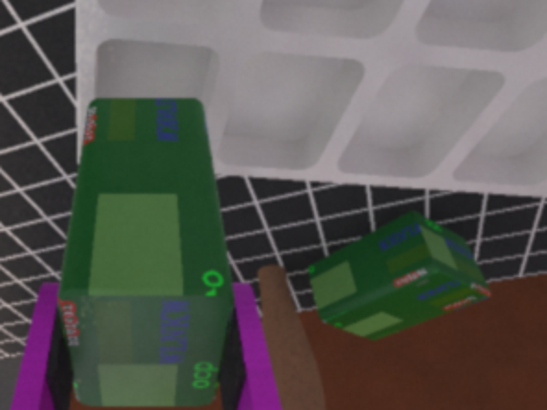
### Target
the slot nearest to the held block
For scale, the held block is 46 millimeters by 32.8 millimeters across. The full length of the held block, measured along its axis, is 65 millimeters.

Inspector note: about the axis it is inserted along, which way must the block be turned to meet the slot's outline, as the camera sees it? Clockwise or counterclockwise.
clockwise
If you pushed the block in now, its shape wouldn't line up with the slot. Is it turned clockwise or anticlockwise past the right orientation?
It's turned anticlockwise past it.
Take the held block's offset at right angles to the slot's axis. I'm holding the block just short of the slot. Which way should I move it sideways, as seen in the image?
Right.
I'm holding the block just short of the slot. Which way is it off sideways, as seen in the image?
Left.
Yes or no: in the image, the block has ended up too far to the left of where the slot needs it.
Yes
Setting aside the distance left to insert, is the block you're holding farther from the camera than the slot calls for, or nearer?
Farther
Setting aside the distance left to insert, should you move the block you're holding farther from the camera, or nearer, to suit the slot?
Nearer
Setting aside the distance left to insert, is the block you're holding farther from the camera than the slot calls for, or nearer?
Farther
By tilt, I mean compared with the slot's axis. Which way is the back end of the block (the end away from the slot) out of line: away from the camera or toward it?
Toward it
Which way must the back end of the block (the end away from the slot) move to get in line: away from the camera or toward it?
Away from the camera
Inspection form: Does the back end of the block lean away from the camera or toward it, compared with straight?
The back end leans 8° toward the camera.
